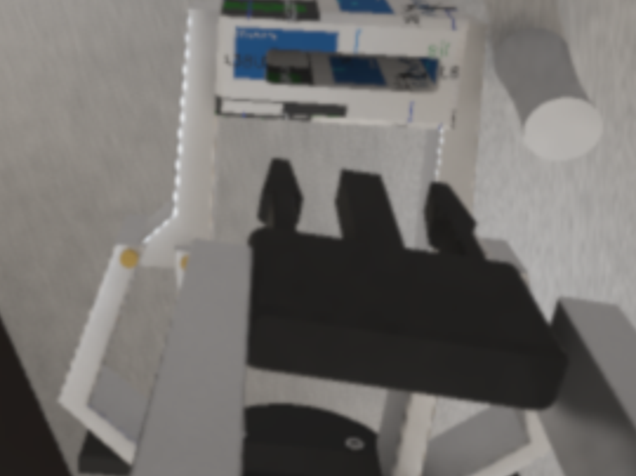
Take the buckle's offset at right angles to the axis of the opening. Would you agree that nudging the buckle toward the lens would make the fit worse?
No
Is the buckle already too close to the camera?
No
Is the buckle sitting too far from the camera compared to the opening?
Yes
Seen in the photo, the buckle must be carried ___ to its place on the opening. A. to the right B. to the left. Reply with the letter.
A
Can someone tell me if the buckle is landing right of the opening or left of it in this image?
It's landing left of it.
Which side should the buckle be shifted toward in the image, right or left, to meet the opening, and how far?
Right, 4.8 mm
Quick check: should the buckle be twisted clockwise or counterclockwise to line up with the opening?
counterclockwise
